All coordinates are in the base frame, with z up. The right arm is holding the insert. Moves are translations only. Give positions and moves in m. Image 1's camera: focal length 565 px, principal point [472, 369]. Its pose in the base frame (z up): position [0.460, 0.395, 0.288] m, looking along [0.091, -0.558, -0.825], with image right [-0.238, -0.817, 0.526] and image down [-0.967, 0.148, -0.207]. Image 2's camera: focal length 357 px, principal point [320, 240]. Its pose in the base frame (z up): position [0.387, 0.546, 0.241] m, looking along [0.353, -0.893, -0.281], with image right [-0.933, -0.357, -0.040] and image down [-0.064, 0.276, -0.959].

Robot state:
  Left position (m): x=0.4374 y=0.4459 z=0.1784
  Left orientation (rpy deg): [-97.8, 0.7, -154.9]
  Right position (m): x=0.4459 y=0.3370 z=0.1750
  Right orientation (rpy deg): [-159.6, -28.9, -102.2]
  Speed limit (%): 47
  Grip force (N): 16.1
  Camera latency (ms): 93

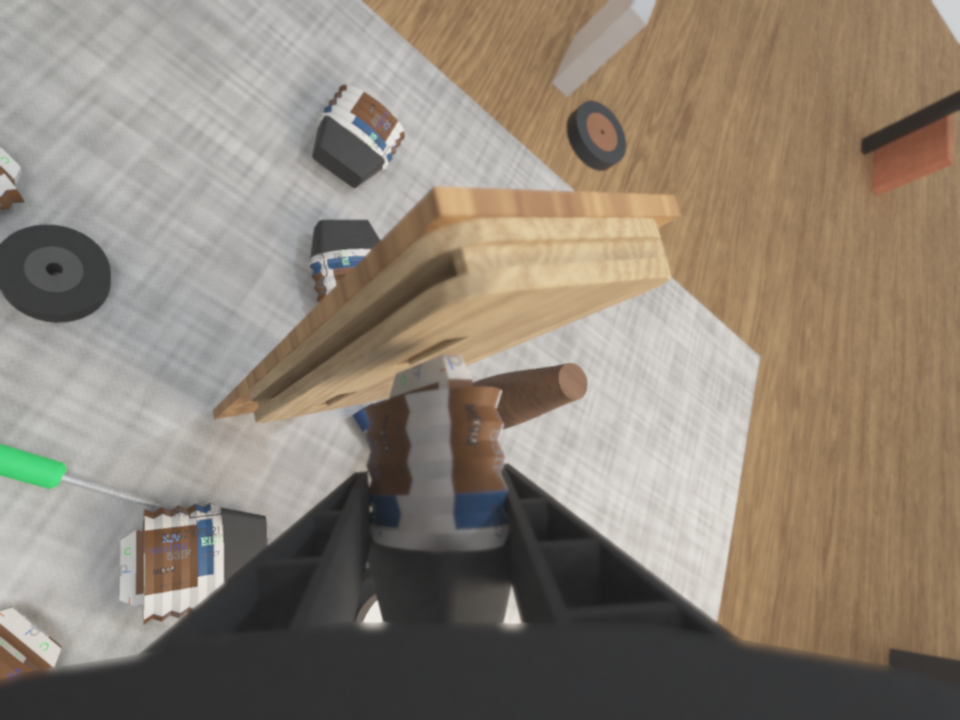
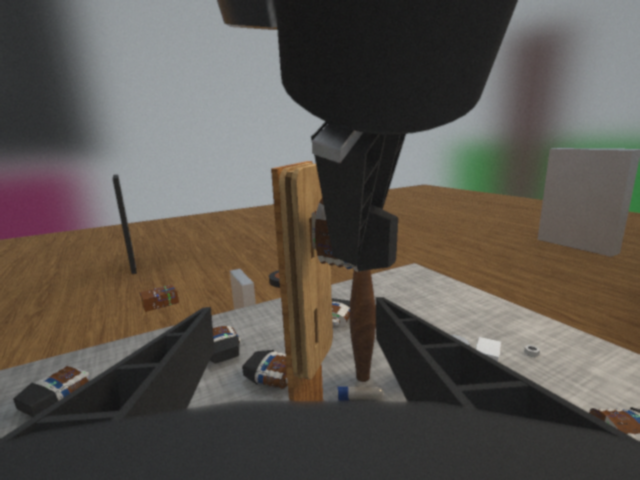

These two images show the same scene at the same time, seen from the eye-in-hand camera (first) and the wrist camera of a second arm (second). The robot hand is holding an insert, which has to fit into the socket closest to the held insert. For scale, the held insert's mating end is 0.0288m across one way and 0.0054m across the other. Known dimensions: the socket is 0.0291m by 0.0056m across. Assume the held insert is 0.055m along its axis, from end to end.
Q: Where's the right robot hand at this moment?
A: x=0.4459 y=0.3370 z=0.1750
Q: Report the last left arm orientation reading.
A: [-97.8, 0.7, -154.9]
